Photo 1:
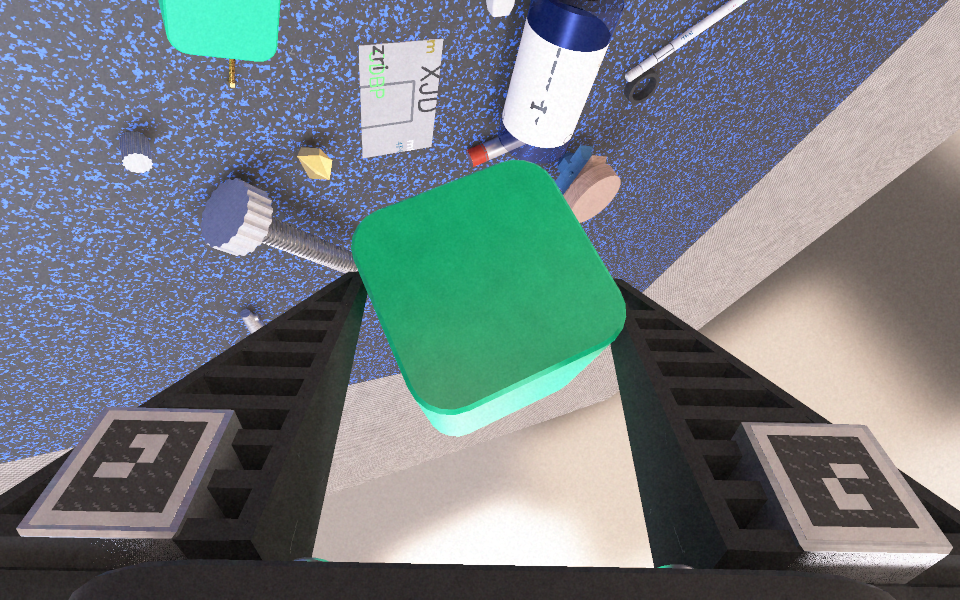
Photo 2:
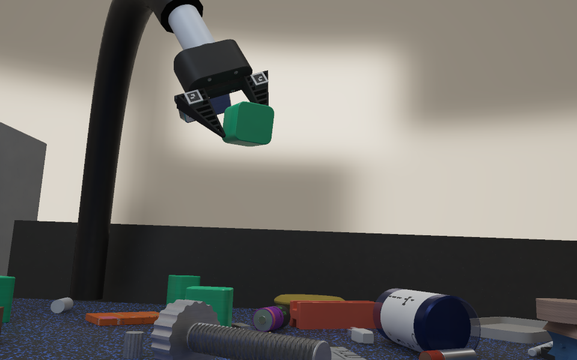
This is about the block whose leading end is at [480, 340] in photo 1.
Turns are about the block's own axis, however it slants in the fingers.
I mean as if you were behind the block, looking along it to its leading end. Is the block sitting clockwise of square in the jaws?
no
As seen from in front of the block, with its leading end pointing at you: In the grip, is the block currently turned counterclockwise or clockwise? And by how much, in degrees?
26 degrees clockwise
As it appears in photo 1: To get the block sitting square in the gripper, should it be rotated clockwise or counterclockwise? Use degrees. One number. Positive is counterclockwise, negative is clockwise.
-26
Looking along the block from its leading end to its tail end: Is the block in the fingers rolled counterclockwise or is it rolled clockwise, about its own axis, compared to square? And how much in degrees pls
26 degrees clockwise
